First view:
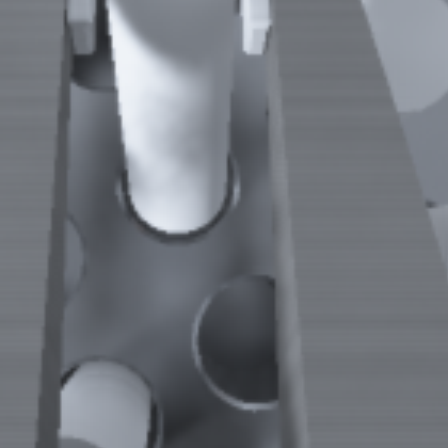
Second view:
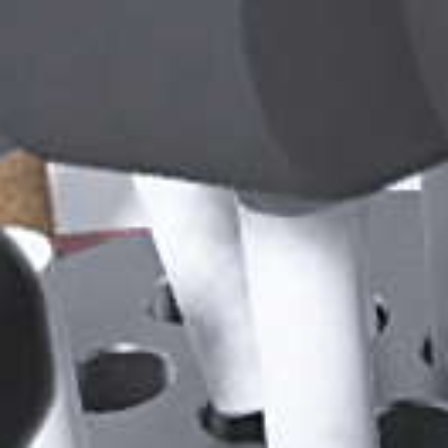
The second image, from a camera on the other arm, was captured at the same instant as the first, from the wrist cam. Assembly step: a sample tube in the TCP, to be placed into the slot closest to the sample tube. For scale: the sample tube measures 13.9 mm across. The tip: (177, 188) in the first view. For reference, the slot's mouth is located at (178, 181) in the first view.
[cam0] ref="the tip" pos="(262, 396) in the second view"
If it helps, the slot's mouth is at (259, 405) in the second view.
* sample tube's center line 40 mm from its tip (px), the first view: (173, 49)
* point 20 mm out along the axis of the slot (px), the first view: (178, 173)
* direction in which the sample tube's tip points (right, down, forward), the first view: [0.03, 0.59, 0.81]
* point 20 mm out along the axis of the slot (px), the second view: (244, 292)
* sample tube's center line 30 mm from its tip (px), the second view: (196, 209)
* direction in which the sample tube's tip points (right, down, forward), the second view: [0.27, 0.94, 0.21]
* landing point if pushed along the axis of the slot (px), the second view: (264, 409)
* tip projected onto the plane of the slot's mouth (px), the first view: (177, 189)
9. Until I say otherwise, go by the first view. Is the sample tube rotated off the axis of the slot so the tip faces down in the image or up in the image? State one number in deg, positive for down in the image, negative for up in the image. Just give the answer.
+21
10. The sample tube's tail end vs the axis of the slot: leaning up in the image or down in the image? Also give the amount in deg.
up, 21°
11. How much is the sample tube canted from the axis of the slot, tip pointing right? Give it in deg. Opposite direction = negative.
+1
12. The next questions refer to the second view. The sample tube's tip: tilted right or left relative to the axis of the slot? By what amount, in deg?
right, 11°
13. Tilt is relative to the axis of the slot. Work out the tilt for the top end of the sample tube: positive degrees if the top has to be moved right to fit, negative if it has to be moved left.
+11°
